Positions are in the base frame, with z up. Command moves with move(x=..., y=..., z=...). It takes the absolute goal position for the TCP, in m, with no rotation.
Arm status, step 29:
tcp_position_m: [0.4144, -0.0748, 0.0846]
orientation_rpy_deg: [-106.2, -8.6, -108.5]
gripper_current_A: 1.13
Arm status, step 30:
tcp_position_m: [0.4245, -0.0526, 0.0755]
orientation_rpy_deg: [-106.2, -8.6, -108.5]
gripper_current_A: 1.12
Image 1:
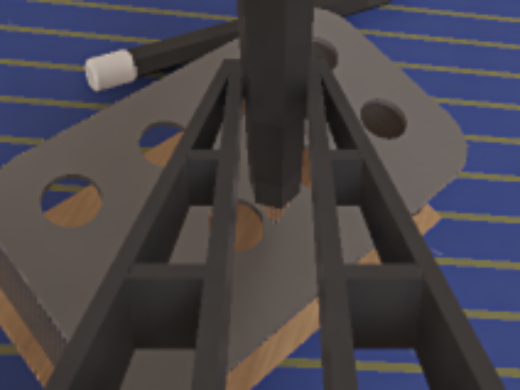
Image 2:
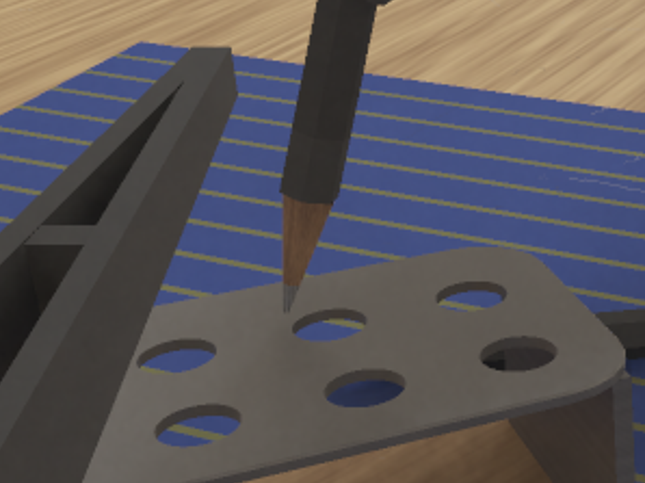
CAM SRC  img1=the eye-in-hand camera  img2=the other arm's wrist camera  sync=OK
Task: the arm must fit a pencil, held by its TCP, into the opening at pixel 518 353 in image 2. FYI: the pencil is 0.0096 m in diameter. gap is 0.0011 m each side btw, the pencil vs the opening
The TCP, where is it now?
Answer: [0.4245, -0.0526, 0.0755]
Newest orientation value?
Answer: [-106.2, -8.6, -108.5]
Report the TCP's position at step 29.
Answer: [0.4144, -0.0748, 0.0846]
